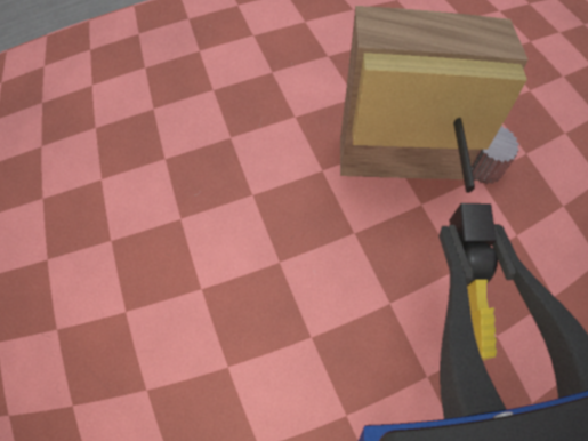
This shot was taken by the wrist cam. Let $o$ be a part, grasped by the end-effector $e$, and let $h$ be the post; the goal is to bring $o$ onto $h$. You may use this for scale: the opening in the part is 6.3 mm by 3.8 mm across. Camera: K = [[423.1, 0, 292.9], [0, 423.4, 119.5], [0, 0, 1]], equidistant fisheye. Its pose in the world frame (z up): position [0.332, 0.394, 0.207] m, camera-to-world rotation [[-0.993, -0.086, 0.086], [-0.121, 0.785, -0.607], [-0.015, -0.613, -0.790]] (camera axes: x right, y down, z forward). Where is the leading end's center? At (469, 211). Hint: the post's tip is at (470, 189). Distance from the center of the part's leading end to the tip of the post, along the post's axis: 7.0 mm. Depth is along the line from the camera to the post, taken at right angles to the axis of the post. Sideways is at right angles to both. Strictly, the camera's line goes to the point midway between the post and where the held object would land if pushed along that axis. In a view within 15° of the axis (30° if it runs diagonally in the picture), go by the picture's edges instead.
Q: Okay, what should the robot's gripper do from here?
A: Shift the part 1.5 mm right and 3.7 mm towards the camera. Then push it straight on.
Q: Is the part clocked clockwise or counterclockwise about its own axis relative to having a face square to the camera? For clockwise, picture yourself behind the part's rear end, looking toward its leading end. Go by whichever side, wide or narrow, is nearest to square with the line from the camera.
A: Clockwise
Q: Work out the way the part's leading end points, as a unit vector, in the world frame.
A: [0.03, -1.00, 0.00]
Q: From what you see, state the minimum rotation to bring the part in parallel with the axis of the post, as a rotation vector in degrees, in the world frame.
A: [0, 0, 2]
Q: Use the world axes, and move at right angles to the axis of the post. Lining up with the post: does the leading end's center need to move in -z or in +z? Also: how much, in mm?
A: 4.0 mm +z
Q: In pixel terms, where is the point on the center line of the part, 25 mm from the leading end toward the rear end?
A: (476, 278)
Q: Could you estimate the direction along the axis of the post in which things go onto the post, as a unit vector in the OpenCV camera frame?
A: [0.07, -0.79, 0.61]
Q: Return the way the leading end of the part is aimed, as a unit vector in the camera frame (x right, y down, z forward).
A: [0.10, -0.79, 0.61]
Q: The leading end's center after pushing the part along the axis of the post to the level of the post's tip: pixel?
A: (467, 194)
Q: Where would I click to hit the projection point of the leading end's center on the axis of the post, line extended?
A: (473, 206)
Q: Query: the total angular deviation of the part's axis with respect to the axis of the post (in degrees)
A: 2
